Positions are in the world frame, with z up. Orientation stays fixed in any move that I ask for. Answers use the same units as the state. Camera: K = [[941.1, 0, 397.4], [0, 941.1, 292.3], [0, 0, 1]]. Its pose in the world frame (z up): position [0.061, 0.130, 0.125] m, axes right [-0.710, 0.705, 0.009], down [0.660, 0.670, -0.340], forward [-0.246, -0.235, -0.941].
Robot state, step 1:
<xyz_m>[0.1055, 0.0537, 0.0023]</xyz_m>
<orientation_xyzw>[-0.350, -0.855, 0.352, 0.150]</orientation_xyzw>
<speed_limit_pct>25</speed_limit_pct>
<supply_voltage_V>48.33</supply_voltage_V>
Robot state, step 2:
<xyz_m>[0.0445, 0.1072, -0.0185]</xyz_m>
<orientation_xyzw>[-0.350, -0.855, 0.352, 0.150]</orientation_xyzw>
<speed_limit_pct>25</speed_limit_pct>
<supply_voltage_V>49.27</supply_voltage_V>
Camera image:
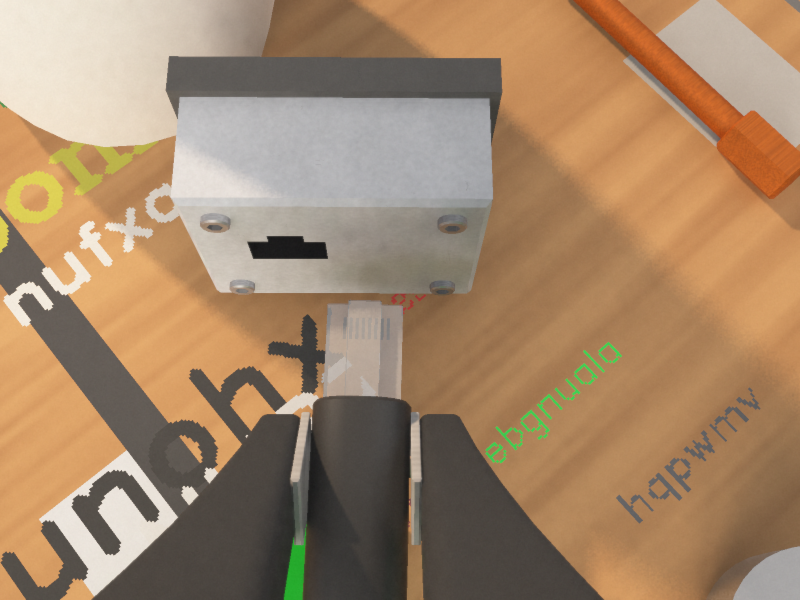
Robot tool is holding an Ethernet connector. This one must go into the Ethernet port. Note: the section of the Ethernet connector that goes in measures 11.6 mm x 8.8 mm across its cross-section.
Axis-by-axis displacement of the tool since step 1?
[-0.0610, 0.0535, -0.0208]
